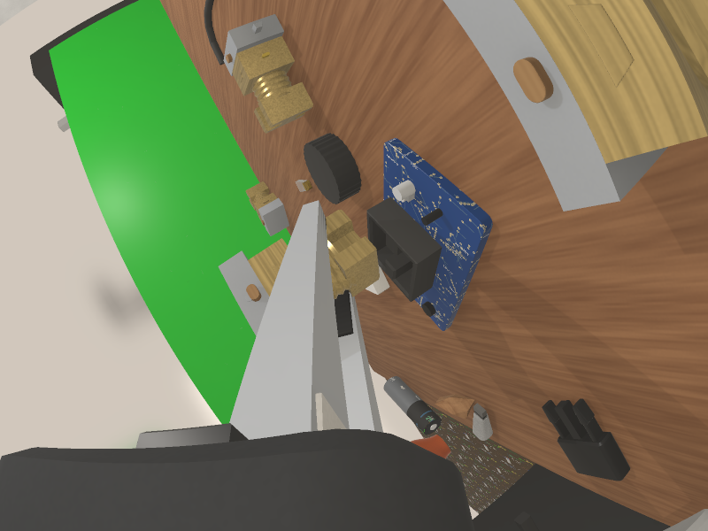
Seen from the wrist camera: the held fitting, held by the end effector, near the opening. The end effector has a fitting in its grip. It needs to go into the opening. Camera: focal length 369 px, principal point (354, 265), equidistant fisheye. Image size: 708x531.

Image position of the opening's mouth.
(389, 258)
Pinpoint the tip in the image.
(361, 244)
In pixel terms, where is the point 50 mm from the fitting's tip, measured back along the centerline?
(263, 308)
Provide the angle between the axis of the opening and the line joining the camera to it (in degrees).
69.9 degrees
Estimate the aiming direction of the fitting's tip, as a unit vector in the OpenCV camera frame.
[0.82, -0.55, 0.19]
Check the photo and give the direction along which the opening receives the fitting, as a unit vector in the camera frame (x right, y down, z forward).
[0.82, -0.51, 0.26]
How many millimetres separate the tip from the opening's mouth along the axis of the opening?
8.4 mm
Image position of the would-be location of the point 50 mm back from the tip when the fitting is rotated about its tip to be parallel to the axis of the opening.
(260, 305)
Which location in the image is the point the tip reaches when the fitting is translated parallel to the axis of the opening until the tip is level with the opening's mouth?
(377, 234)
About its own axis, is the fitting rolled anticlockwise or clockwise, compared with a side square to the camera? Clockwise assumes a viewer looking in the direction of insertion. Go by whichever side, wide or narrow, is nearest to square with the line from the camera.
anticlockwise
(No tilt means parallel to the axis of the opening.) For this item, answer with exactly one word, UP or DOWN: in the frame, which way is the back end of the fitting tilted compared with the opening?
DOWN
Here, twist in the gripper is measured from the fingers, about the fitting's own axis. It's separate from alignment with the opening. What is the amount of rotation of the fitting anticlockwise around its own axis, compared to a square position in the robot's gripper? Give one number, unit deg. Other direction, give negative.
-24.5
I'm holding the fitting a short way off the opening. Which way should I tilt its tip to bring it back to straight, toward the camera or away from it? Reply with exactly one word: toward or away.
away
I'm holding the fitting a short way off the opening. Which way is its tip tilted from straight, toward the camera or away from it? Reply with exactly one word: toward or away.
toward
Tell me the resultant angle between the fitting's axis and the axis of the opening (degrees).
4.6 degrees
